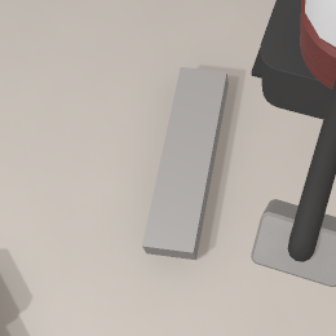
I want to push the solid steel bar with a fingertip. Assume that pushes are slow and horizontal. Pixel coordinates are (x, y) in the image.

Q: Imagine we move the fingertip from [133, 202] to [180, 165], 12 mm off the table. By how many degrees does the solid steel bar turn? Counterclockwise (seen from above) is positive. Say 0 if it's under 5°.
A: 11
